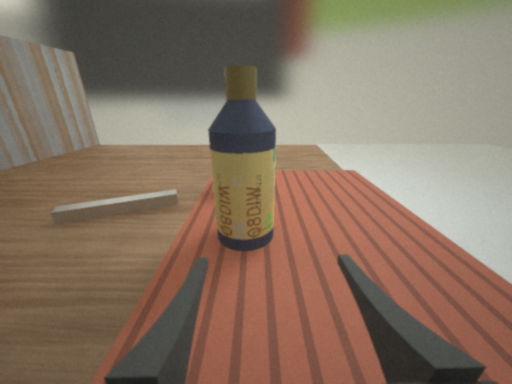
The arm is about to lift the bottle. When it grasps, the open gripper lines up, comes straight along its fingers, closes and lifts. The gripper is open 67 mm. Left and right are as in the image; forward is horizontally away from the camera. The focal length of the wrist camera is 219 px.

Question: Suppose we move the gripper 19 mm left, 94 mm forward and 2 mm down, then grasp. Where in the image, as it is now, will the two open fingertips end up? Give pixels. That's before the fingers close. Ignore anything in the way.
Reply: (208, 192) and (281, 191)

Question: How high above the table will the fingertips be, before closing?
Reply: 69 mm

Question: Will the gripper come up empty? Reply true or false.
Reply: true
